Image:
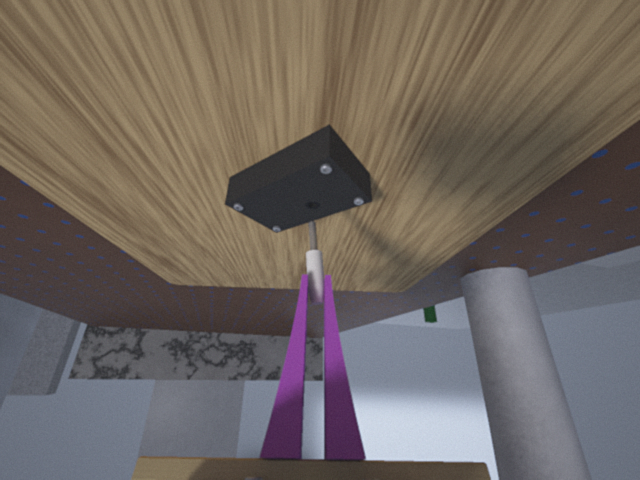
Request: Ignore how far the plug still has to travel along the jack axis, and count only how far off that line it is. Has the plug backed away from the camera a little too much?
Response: No

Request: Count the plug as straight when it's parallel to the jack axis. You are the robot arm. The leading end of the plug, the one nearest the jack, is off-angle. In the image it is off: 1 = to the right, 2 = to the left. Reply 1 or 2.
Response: 2

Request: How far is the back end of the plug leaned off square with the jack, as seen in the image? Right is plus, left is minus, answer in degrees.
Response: 5°
